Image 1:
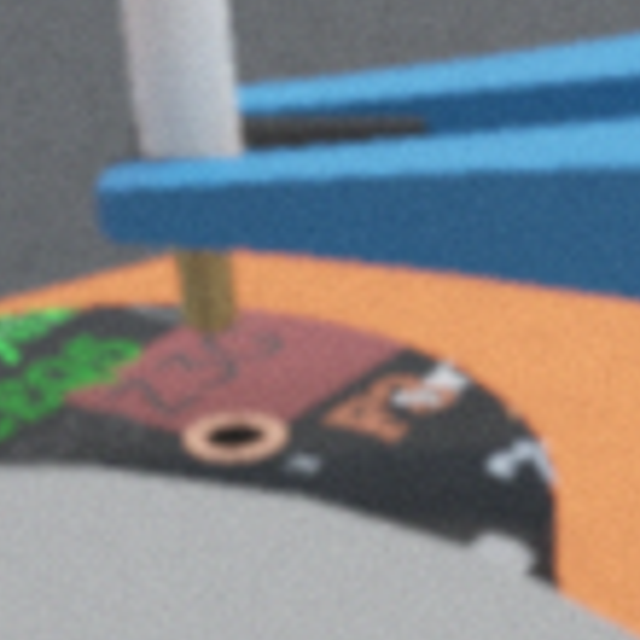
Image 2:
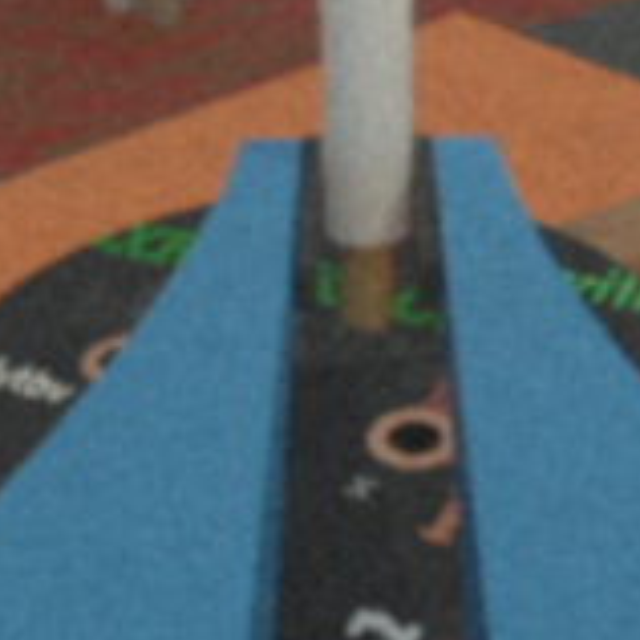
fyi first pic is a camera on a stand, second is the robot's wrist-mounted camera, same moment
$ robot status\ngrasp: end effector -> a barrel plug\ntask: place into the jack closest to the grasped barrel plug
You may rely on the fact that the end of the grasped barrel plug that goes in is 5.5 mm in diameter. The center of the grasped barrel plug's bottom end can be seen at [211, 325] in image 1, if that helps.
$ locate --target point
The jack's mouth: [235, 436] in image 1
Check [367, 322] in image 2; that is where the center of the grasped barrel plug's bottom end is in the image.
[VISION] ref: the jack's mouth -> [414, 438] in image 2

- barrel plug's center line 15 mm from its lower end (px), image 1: [194, 174]
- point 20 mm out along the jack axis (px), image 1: [217, 246]
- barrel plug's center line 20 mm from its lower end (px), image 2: [366, 143]
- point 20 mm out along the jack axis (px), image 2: [408, 268]
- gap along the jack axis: 14 mm
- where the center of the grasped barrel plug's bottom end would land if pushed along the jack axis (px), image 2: [372, 438]
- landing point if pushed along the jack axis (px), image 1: [224, 456]
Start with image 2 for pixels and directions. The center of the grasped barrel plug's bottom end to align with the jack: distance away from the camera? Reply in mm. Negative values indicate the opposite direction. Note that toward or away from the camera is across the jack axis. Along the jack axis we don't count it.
0
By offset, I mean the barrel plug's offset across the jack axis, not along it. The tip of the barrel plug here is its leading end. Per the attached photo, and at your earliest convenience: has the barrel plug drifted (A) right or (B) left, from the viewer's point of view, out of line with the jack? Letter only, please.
B
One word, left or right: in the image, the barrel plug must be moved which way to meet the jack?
right
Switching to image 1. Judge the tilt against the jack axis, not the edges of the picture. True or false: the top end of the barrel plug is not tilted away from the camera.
False
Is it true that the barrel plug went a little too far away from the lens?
No
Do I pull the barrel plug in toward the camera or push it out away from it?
Push it out away from the camera, 4 mm.
